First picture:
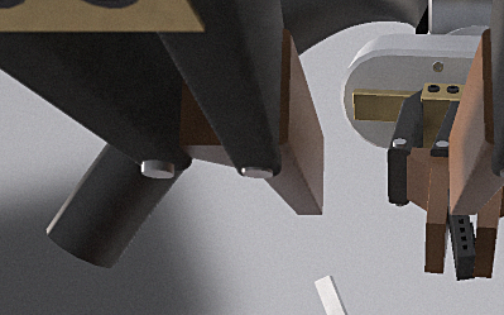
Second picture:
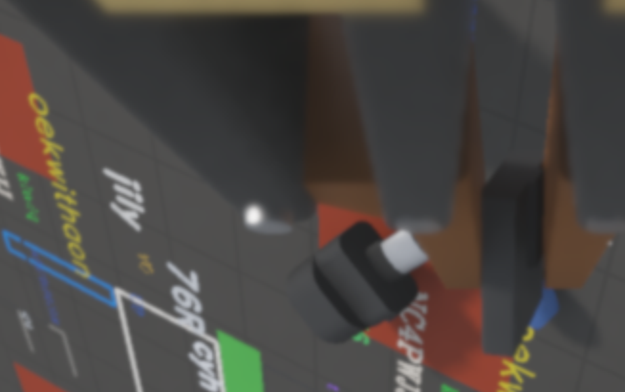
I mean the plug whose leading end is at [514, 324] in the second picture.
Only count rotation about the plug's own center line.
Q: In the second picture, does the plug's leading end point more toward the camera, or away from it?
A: away
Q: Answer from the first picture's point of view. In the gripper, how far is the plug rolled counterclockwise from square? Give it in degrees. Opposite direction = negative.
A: +13
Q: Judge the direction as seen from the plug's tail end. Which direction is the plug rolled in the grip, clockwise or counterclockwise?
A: clockwise
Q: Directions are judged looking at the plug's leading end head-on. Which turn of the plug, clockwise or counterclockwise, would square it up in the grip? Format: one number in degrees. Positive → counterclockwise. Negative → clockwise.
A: -13
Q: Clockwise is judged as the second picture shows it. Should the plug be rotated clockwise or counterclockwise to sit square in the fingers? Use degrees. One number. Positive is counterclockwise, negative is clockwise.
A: +13
